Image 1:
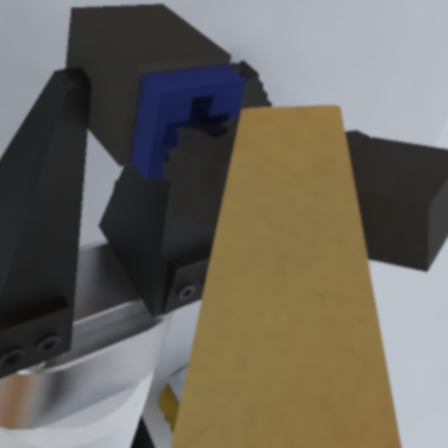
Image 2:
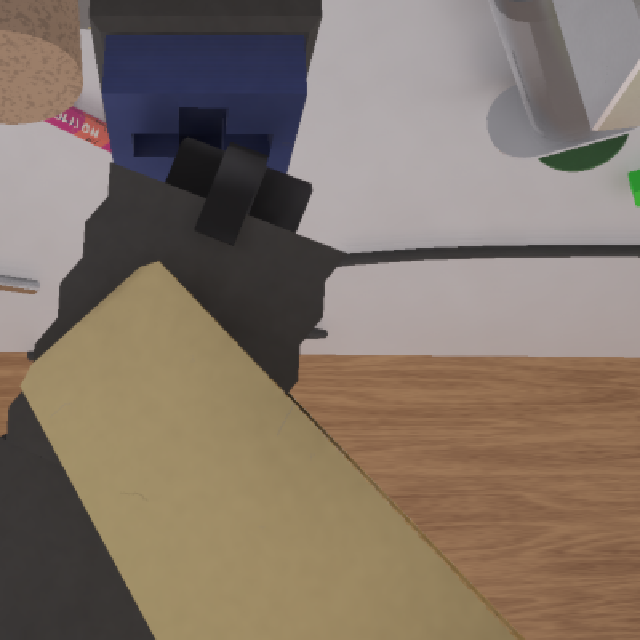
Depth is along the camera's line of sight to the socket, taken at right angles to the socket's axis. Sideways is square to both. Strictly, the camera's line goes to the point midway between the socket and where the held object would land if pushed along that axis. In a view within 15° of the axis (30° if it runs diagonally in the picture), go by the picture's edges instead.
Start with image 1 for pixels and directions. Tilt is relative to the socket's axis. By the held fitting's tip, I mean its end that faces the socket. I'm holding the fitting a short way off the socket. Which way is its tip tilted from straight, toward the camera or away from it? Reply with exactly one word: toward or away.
toward
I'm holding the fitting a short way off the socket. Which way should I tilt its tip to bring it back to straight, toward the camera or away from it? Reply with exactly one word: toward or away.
away
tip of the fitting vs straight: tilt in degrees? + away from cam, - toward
-3°
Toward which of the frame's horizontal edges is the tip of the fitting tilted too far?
Toward the bottom edge
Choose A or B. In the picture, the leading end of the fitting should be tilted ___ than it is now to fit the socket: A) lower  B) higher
B
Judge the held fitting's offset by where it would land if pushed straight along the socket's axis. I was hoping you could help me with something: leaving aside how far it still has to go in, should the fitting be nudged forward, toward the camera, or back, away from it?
back
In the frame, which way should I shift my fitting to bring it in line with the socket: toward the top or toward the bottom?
top
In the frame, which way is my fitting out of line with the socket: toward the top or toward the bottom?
bottom
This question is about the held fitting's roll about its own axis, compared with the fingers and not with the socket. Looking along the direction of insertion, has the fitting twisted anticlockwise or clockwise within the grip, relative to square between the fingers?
clockwise
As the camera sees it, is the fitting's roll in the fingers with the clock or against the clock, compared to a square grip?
with the clock
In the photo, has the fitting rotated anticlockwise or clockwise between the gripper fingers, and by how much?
It has rotated 21° clockwise between the fingers.
